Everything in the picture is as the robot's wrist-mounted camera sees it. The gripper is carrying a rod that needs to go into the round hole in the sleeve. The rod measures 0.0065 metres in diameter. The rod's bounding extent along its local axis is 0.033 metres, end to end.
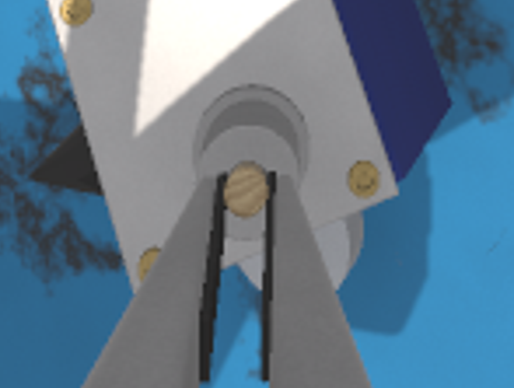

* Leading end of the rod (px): [247, 182]
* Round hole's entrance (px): [247, 183]
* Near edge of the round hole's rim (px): [250, 160]
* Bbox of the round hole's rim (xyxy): [226, 160, 268, 206]
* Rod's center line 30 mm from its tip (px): [246, 191]
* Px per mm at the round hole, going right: 5.6
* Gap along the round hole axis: 1.0 mm
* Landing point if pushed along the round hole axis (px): [247, 180]
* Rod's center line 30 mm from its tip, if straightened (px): [239, 257]
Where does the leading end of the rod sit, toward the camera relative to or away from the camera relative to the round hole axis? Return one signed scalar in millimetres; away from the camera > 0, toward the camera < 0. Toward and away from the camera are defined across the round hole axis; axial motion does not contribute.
-0.4
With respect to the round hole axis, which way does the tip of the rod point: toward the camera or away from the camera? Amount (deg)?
Away, 16 degrees
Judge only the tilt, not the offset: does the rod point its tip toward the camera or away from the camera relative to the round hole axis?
Away
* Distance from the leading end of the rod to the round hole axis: 0.4 mm
